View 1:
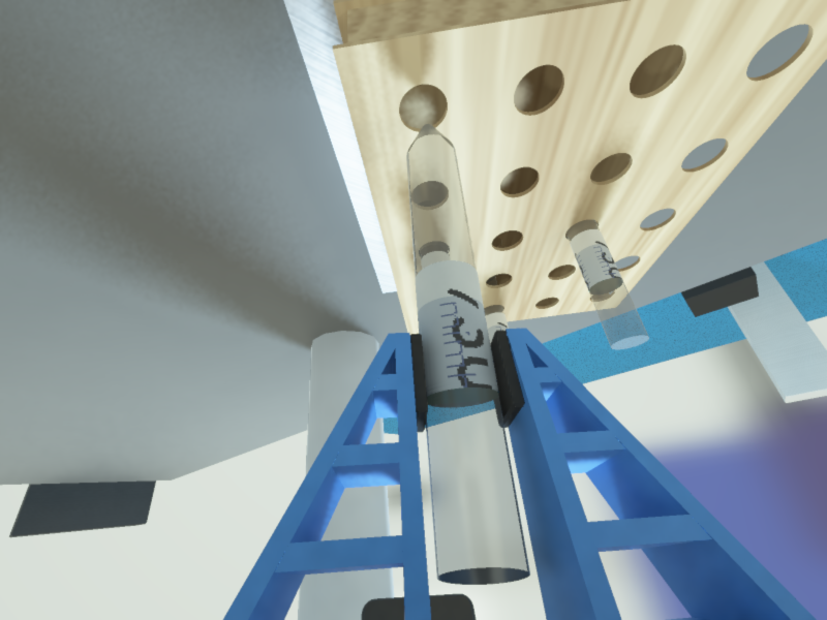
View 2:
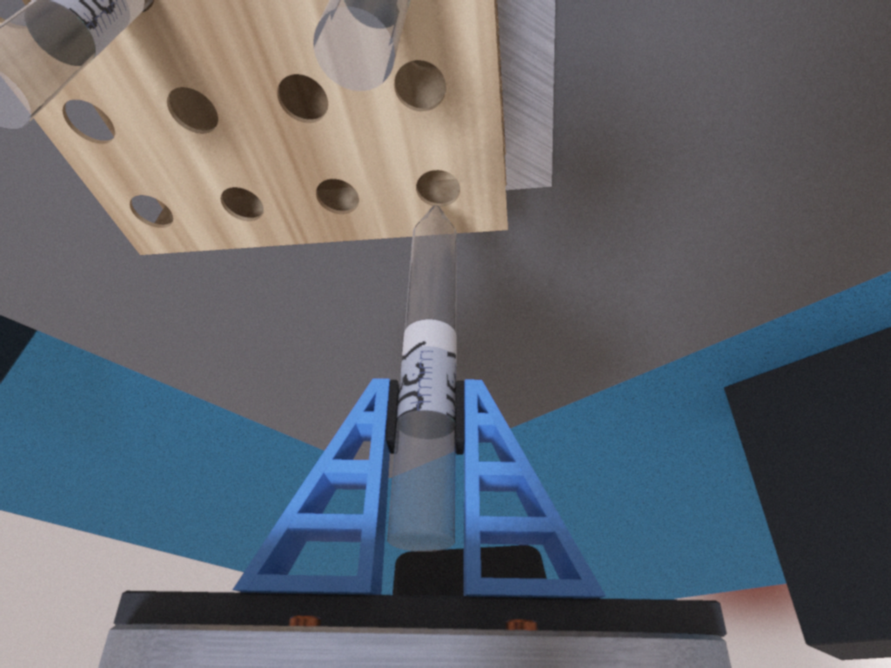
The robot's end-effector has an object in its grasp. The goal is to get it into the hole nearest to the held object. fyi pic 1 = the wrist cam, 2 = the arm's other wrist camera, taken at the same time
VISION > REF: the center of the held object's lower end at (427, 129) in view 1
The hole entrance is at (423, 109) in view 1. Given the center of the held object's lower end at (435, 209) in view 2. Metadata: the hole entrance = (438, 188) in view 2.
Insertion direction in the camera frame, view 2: [0.05, -0.78, 0.63]
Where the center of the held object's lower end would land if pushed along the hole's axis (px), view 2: (437, 190)
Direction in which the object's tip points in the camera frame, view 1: [-0.06, -0.87, 0.48]
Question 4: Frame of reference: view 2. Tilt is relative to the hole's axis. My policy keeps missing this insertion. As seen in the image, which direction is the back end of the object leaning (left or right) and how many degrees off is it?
Right, 2 degrees
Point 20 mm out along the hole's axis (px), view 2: (433, 229)
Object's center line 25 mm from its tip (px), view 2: (433, 265)
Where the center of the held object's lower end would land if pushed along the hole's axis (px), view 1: (423, 108)
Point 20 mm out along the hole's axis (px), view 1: (431, 154)
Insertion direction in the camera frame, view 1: [-0.10, -0.87, 0.48]
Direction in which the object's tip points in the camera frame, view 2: [0.02, -0.78, 0.63]
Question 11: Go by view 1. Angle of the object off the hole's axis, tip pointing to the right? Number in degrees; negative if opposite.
2
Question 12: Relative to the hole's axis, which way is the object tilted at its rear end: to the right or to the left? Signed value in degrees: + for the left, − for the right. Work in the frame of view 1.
2
